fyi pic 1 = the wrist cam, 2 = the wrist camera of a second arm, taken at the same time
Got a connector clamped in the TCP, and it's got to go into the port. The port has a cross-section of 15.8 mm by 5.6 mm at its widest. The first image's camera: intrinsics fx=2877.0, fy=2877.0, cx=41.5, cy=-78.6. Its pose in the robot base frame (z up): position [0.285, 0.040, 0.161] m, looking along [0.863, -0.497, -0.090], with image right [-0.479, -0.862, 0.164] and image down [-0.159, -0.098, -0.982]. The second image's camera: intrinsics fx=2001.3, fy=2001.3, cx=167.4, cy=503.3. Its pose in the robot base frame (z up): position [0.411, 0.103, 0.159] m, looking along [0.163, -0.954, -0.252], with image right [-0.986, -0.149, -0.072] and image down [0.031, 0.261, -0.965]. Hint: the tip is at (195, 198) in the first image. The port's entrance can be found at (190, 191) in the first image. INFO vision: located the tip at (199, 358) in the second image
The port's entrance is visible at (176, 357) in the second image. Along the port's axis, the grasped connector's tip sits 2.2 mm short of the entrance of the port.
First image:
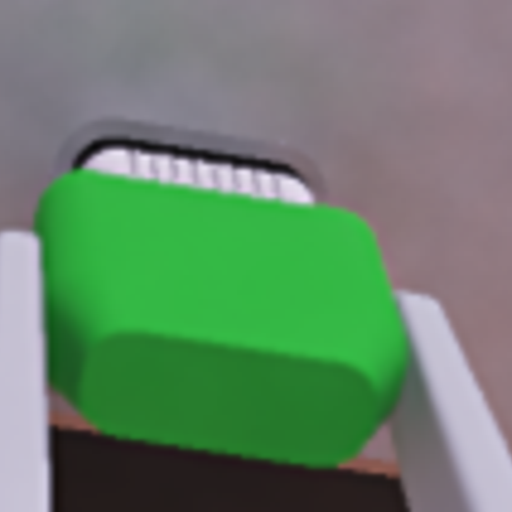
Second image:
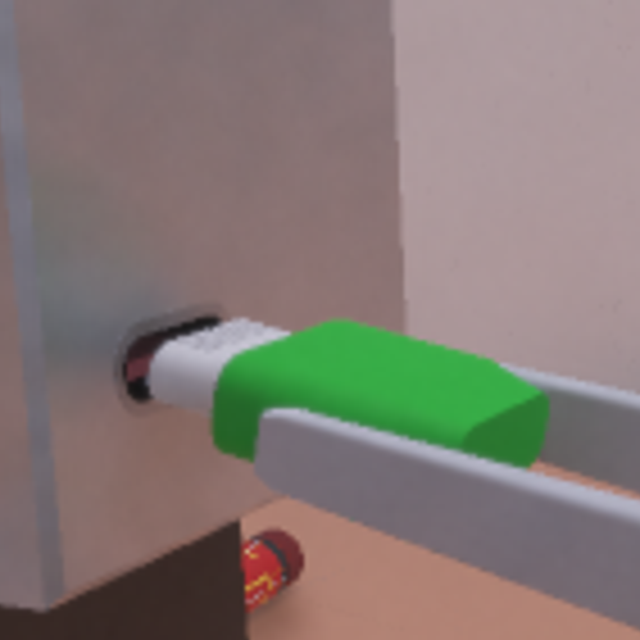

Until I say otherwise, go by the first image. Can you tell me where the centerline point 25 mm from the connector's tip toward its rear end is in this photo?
(223, 370)

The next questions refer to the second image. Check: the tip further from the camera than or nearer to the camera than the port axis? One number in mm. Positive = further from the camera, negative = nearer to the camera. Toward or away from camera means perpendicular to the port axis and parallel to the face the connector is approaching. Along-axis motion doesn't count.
0

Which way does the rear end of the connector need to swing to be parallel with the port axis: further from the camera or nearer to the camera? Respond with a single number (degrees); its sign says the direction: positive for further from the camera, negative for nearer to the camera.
-1.9

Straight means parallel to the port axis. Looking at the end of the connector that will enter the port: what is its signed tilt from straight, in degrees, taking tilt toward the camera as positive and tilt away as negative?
1.9°

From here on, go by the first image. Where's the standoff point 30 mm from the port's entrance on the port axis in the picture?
(250, 298)

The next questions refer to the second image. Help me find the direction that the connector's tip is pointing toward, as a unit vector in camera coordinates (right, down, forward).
[-0.81, -0.28, 0.51]

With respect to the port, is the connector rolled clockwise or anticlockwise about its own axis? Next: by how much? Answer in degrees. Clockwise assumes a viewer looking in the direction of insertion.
0.0°

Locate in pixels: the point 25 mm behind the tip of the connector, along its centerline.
(462, 436)

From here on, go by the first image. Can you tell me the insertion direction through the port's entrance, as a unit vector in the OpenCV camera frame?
[-0.06, -0.10, 0.99]

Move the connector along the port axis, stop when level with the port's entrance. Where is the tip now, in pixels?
(191, 191)

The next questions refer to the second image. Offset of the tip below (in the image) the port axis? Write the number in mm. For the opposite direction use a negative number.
0

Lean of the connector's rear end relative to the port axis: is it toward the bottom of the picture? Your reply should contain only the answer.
Yes

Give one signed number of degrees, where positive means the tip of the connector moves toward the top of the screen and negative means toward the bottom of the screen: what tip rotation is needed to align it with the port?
-11.3

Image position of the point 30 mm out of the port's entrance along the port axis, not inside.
(499, 375)

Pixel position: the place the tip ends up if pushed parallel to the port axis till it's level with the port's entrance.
(177, 357)
